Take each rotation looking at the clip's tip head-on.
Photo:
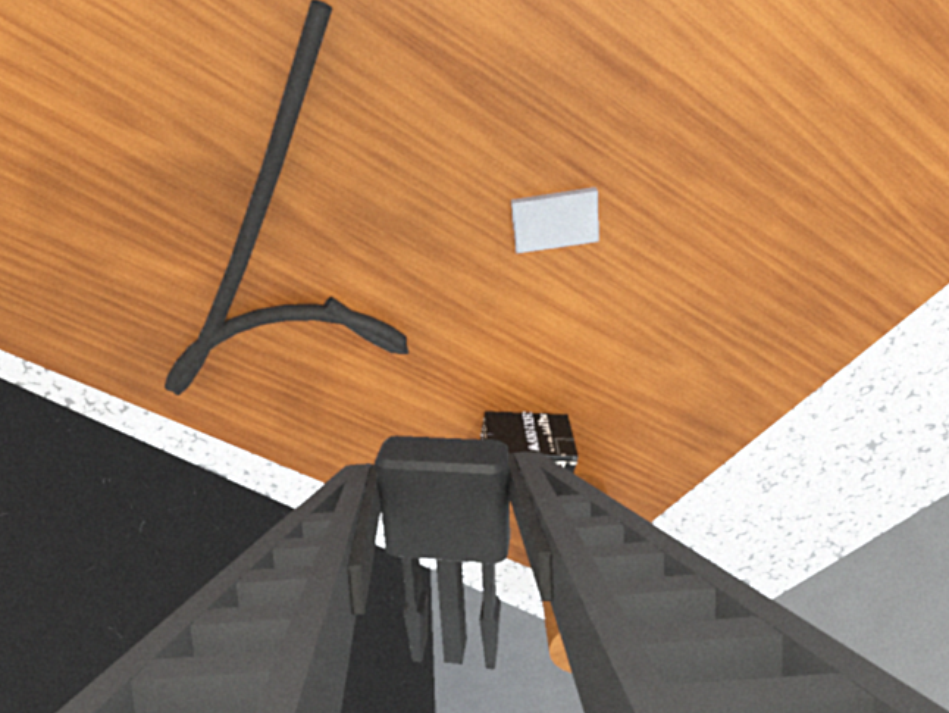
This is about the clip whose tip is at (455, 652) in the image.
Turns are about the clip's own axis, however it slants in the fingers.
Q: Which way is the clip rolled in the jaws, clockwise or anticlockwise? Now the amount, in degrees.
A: anticlockwise, 12°
